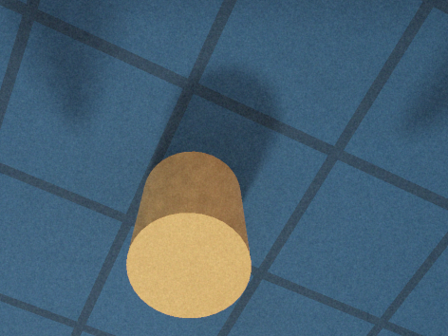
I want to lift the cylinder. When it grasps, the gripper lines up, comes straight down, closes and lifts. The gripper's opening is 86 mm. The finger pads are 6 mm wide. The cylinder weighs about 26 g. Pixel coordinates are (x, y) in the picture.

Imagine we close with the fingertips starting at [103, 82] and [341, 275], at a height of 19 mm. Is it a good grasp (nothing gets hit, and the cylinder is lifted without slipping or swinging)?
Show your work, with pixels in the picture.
Way in: clear.
The fingers overlap it by 21 mm from their tips.
They meet a corner or a slope.
That's too steep for friction to hold.
Answer: No.
